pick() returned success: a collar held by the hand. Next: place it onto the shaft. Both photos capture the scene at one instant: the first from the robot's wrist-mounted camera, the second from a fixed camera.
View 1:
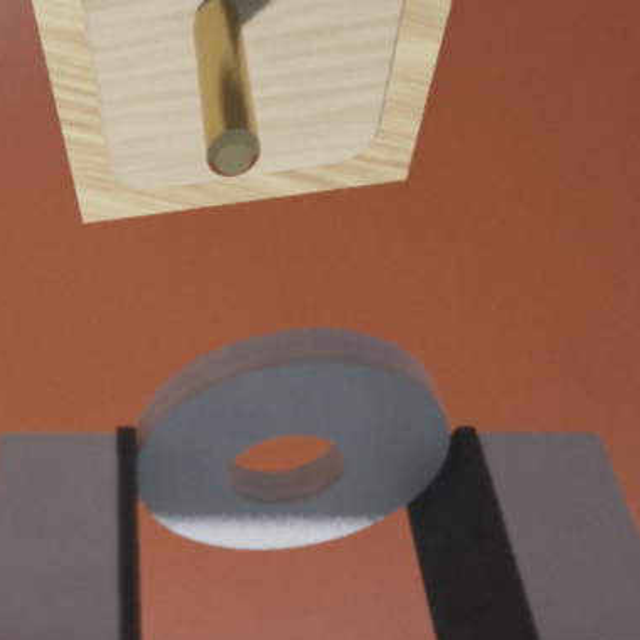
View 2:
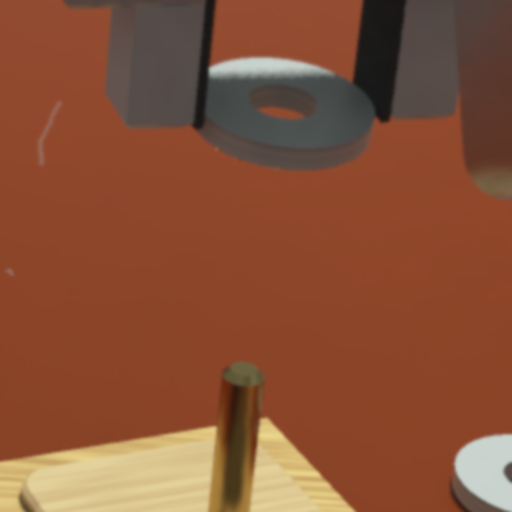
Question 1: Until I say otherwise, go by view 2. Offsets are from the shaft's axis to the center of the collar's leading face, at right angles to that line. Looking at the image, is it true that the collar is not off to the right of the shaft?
No
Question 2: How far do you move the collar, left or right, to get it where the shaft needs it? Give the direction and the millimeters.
1 mm left
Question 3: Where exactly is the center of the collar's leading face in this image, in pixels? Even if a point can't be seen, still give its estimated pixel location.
(279, 124)
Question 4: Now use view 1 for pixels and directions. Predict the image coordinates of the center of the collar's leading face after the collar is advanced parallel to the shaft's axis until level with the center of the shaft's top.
(237, 134)
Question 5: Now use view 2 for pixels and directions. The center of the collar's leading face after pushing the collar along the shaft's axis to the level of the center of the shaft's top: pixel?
(251, 379)
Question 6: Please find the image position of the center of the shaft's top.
(244, 368)
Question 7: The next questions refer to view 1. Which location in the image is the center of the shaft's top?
(234, 159)
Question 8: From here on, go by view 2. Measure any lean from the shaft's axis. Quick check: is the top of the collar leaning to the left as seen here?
No.
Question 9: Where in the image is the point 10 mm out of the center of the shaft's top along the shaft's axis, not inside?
(250, 314)
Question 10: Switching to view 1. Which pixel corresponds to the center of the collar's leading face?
(279, 438)
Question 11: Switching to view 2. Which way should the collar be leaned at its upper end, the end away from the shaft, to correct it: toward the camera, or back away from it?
Back away from it
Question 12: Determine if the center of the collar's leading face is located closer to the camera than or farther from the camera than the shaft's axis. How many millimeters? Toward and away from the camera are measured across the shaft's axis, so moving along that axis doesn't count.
3 mm closer
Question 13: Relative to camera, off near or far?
Near
